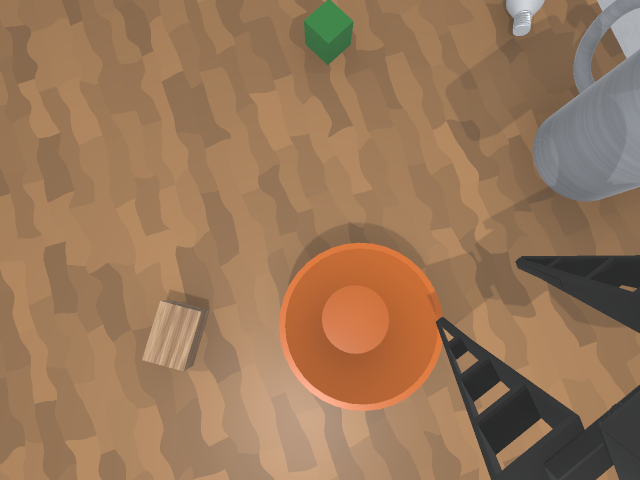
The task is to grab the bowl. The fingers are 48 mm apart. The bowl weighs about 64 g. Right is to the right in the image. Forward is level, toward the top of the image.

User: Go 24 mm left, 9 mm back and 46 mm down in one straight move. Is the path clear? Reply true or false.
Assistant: true
